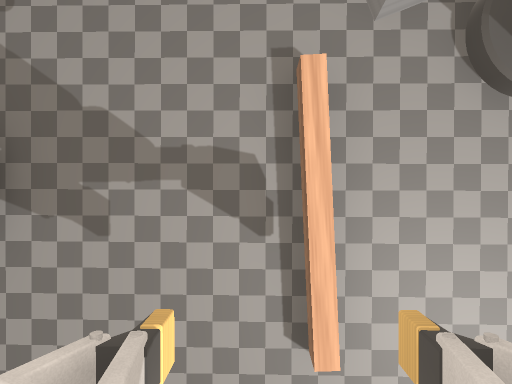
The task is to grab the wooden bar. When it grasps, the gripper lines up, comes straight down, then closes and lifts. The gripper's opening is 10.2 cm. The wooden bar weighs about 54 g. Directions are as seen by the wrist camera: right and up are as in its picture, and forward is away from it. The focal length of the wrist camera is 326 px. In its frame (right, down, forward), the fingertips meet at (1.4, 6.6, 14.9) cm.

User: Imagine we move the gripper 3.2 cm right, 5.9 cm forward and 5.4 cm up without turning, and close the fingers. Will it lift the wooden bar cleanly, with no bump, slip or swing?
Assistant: No

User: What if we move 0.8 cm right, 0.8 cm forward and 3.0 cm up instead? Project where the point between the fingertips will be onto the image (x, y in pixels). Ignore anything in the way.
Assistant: (300, 266)

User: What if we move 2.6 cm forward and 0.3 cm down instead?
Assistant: (281, 321)

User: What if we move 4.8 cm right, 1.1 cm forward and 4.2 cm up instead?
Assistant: (381, 241)

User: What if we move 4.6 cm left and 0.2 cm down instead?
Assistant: (184, 340)
